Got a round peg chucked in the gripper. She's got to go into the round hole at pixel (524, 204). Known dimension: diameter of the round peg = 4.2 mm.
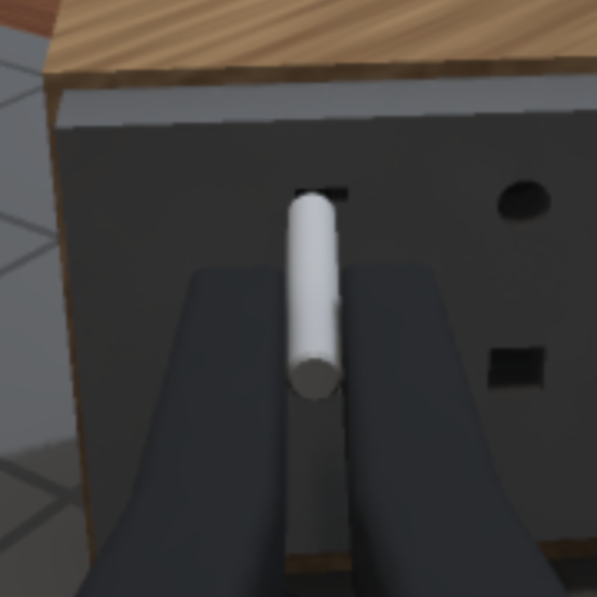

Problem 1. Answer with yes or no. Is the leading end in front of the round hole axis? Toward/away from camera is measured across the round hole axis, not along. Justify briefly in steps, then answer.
Leading end at (311, 214), round hole at (524, 204)
Gap along the axis ≈ 10.3 mm
Pushed straight in, it lands at (306, 166)
Its miss has a component of 90.6 px toward the viewer
Scale that way ≈ 9.23 px/mm
Offset = 90.6 / 9.23 = 9.8 mm
Answer: Yes
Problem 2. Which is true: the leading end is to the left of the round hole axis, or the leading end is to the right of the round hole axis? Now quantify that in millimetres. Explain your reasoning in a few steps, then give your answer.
Leading end at (311, 214), round hole at (524, 204)
Gap along the axis ≈ 10.3 mm
Pushed straight in, it lands at (306, 166)
Its miss has a component of 201.9 px to the left
Scale that way ≈ 10.31 px/mm
Offset = 201.9 / 10.31 = 19.6 mm
Answer: Left, 19.6 mm
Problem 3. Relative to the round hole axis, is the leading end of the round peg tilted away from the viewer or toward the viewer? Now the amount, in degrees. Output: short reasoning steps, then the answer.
If it were straight, the round peg would be seen about 27° from end-on
It's seen about 24° from end-on
Its tail end leans 27 - 24 = 3° toward the viewer, so its leading end points away from the viewer
Answer: Away, 3 degrees
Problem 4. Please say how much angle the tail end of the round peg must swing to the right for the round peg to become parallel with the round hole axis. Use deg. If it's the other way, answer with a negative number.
2
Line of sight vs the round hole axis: 28 degrees
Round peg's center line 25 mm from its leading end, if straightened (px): (327, 361)
